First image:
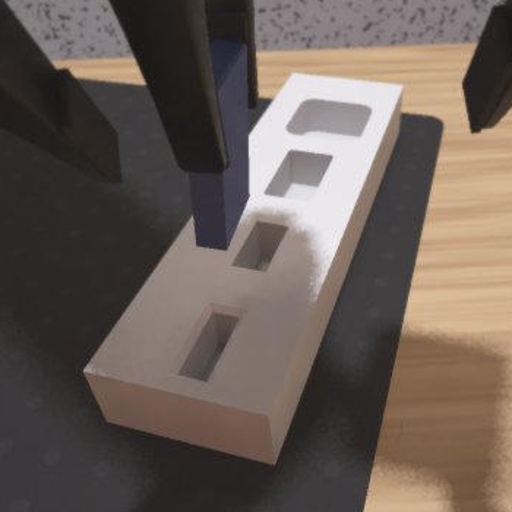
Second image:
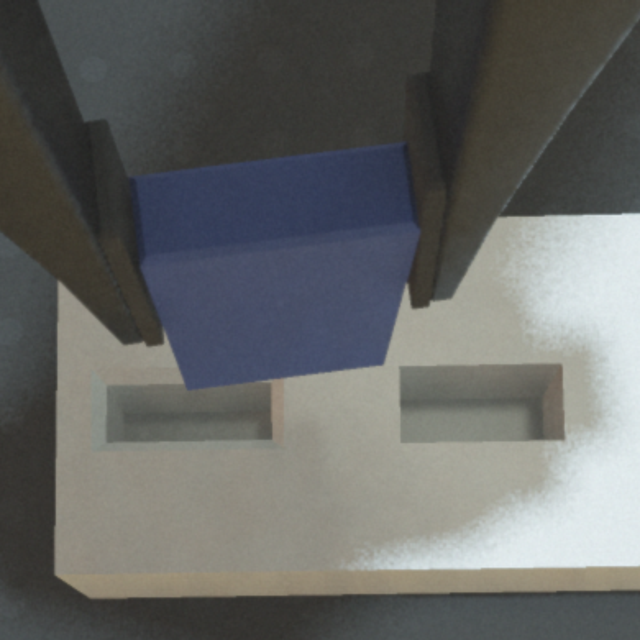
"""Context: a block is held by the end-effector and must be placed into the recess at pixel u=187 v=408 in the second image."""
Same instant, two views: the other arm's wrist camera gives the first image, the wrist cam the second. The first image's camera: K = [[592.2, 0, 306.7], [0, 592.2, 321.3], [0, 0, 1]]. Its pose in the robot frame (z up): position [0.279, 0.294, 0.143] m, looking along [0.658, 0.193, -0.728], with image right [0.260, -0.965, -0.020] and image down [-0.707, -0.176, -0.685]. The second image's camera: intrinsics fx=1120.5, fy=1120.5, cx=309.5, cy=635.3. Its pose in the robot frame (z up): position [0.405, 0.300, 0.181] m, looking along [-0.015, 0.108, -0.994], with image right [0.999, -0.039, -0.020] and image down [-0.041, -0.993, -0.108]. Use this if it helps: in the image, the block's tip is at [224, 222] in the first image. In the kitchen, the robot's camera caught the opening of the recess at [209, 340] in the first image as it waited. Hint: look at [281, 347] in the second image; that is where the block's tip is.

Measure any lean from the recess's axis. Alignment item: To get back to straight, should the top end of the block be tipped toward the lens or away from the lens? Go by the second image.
The top end should be tipped 4° away from the lens.
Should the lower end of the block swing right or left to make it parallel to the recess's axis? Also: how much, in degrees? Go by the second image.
1 degree right
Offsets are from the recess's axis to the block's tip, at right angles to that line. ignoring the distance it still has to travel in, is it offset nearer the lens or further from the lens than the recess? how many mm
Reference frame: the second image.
nearer the lens, 6.7 mm
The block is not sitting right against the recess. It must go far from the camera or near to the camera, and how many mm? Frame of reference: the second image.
Far from the camera, by 6.7 mm.
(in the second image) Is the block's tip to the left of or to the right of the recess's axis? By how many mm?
15.1 mm right
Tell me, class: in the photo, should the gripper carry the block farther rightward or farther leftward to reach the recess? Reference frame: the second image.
It should carry it farther leftward.
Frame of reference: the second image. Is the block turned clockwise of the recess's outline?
No.
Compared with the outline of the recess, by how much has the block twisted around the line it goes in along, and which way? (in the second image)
Anticlockwise, 7°.
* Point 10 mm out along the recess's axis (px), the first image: [204, 317]
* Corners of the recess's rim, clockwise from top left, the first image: [211, 307], [239, 313], [206, 377], [175, 370]
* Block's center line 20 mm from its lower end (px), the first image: [220, 157]
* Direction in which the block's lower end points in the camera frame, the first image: [-0.05, 0.69, 0.72]
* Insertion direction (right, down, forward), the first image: [0.02, 0.69, 0.73]
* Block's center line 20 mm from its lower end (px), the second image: [278, 293]
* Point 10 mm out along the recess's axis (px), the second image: [178, 387]
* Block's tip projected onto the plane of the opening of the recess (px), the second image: [290, 423]
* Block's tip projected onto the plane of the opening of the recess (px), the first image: [237, 305]
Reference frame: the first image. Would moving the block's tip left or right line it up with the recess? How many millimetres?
10.3 mm left
